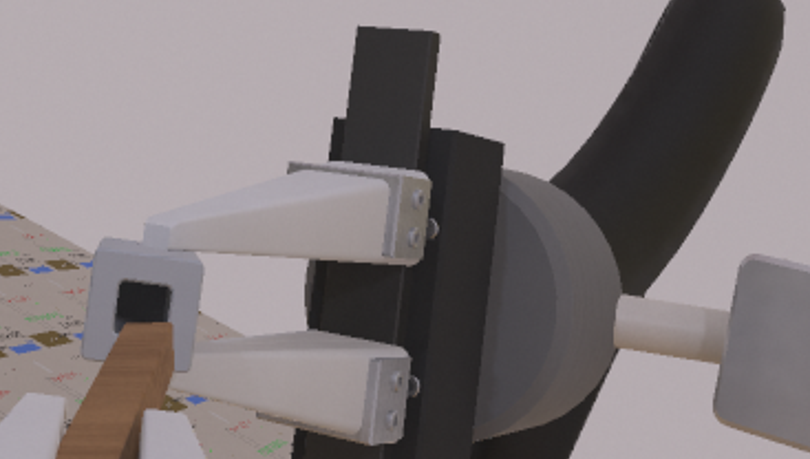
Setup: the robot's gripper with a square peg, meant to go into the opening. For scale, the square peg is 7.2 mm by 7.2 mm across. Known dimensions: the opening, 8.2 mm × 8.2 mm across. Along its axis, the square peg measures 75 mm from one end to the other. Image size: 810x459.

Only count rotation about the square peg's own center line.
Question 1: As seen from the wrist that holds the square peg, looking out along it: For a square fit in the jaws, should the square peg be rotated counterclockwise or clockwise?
Clockwise
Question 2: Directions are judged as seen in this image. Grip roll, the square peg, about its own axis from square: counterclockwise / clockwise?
Counterclockwise
